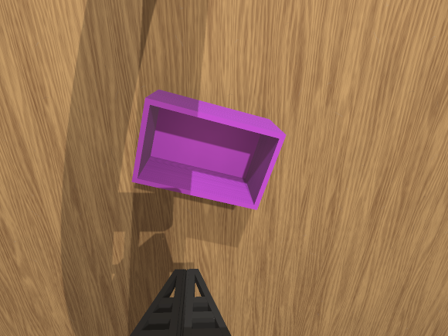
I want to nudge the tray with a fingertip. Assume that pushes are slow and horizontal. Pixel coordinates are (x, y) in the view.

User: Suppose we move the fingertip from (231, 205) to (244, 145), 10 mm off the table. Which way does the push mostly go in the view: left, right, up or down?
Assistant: up

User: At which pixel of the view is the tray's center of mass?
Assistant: (206, 146)

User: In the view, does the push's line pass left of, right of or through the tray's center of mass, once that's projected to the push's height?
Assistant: Right of it

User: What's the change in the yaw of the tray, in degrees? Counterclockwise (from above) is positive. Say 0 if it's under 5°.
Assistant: 31
